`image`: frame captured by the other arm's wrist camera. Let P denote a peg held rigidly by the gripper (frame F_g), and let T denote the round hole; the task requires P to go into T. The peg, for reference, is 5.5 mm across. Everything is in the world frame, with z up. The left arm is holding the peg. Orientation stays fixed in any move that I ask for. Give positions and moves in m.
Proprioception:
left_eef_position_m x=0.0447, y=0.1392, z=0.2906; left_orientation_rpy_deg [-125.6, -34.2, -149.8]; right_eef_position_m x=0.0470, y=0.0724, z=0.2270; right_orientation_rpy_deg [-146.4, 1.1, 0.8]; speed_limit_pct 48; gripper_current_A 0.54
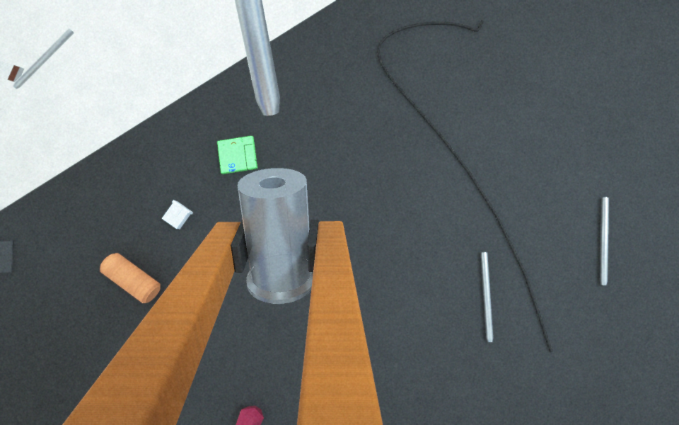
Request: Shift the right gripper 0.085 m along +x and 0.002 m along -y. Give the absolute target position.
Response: x=0.1320, y=0.0704, z=0.2270
